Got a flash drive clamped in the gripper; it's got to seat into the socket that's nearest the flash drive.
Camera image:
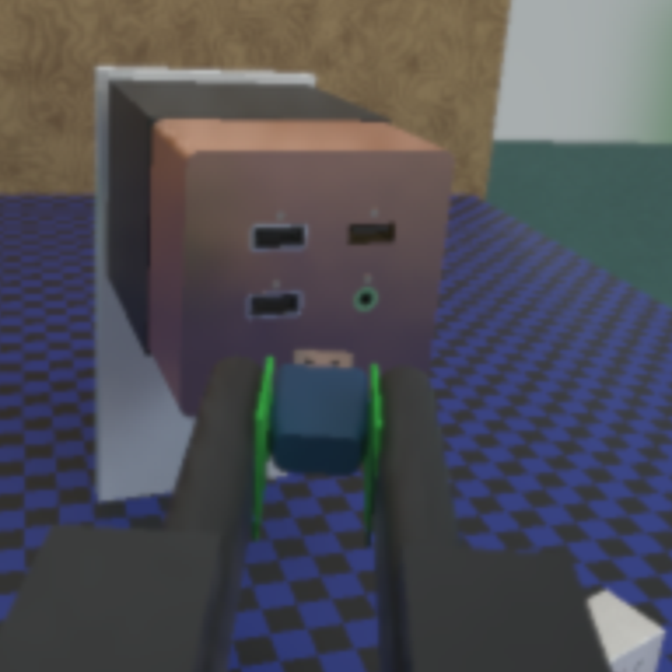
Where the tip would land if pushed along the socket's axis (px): (277, 309)
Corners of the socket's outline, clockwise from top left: (250, 296), (300, 293), (298, 313), (249, 316)
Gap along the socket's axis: 30.3 mm
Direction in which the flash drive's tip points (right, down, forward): [0.01, -0.34, 0.94]
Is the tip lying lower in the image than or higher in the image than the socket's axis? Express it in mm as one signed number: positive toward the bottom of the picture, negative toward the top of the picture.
1.2
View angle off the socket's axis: 28 degrees
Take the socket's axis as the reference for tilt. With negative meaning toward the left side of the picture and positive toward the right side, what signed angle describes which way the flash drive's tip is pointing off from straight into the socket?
+22°
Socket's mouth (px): (274, 305)
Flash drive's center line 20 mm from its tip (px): (319, 404)
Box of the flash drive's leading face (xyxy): [293, 349, 351, 371]
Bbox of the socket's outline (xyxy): [249, 293, 300, 316]
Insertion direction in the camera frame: [-0.37, -0.32, 0.87]
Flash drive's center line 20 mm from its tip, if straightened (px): (359, 402)
